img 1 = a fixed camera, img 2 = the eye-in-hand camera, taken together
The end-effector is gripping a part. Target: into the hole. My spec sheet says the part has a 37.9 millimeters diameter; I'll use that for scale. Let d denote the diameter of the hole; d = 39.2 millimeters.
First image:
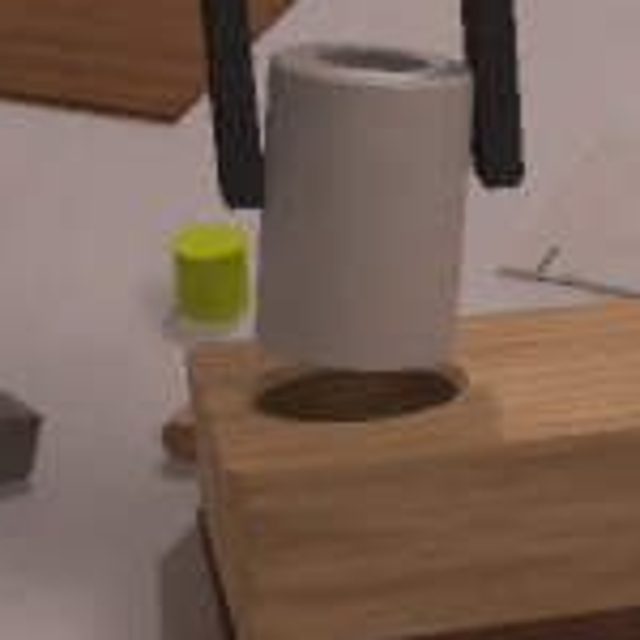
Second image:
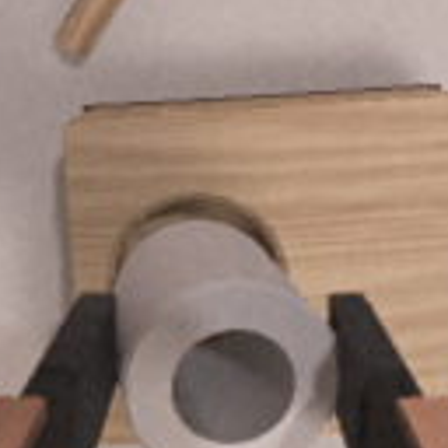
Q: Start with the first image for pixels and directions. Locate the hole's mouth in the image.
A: [356, 387]
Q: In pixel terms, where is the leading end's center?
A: [354, 342]
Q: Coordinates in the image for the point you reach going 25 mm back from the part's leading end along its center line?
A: [363, 214]
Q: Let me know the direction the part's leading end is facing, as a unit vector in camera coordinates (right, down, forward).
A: [-0.11, 0.95, 0.30]
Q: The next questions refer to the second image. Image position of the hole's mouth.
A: [197, 282]
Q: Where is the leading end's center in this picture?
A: [197, 302]
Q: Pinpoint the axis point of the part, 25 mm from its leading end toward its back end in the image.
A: [211, 335]
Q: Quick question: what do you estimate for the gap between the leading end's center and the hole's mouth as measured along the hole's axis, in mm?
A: 9.6
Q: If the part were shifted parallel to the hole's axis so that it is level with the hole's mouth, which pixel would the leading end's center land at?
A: [198, 291]
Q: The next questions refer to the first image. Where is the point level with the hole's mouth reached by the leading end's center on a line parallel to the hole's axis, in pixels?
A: [358, 390]
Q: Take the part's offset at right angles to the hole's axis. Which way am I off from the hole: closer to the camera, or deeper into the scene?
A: Closer to the camera.
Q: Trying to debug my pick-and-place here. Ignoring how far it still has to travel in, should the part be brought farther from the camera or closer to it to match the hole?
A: Farther
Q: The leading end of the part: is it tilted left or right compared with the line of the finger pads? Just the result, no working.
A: Left
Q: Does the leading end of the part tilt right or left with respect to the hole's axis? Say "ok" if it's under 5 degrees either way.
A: Left
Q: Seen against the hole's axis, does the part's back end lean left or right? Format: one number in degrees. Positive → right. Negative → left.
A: 8.0
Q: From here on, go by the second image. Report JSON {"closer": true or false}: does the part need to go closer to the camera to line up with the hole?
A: {"closer": true}
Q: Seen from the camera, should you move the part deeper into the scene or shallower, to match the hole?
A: Shallower
